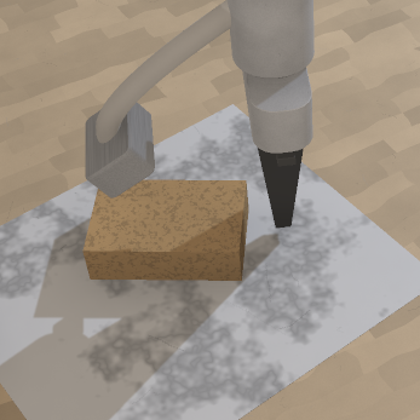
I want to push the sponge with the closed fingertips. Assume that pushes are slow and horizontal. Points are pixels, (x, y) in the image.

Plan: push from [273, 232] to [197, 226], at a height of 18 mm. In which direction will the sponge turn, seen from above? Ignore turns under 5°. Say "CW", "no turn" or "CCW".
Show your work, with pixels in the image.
In the image, it goes mostly left.
The center of mass is at [169, 229]. Projected to the push's height, it's at [168, 224].
The push's line passes through the center of mass.
Pushing left, through the center of mass, slides it with almost no turn.
Answer: no turn
